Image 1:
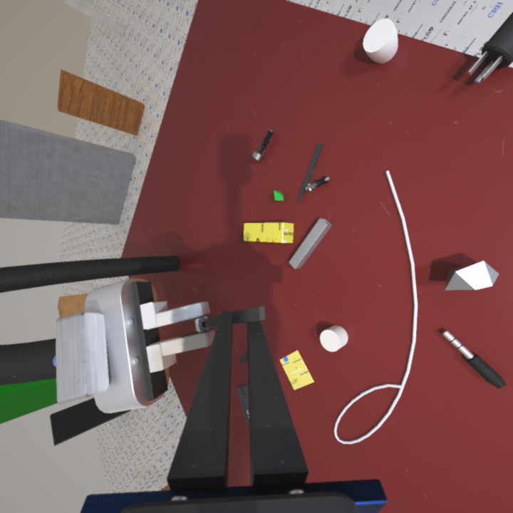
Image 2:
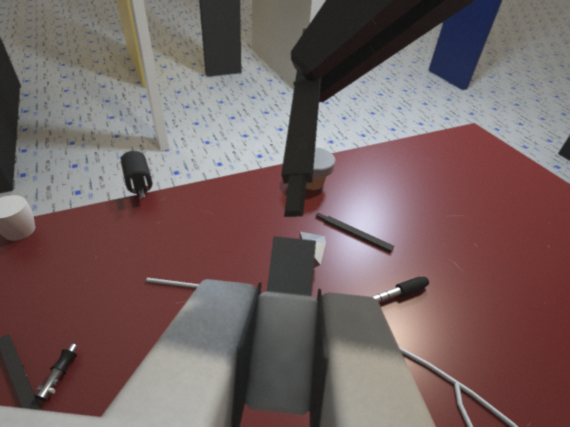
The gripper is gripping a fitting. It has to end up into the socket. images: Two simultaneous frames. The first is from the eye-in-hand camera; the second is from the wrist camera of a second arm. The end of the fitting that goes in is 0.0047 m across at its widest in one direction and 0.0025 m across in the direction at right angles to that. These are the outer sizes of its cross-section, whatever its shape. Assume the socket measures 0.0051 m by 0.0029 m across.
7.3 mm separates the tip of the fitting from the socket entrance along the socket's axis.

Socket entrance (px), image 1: (204, 324)
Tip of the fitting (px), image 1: (205, 322)
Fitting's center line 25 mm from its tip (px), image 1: (218, 320)
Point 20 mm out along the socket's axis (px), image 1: (206, 324)
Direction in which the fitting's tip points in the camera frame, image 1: [-0.54, 0.28, 0.79]
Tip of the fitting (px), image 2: (292, 213)
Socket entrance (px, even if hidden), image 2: (294, 242)
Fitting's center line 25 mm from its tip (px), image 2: (301, 141)
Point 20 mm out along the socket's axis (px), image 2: (302, 164)
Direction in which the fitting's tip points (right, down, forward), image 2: [-0.10, 0.80, -0.59]
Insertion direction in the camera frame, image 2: [-0.10, 0.93, -0.34]
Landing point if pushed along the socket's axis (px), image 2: (289, 243)
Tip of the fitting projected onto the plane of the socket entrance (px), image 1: (204, 322)
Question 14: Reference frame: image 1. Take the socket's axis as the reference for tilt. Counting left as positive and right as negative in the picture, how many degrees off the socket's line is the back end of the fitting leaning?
-15°
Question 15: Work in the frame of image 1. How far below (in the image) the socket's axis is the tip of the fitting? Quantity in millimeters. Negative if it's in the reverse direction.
-1.2
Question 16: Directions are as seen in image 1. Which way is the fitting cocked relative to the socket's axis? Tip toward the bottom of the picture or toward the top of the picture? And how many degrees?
4° down
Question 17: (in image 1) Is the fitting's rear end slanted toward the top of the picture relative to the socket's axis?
Yes
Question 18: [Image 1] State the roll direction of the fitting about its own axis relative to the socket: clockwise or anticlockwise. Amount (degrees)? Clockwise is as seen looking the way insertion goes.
Unclear from this view: somewhere between 34° clockwise and 3° clockwise. A closer look or another angle would help.
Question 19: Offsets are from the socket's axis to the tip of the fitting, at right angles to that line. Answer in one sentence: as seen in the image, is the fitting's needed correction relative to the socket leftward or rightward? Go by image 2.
Its needed correction is rightward.
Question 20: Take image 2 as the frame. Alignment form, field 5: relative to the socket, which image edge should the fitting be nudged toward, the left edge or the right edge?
Right edge
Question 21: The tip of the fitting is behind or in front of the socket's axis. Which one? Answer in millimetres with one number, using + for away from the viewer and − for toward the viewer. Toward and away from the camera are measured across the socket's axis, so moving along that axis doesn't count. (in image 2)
0.8
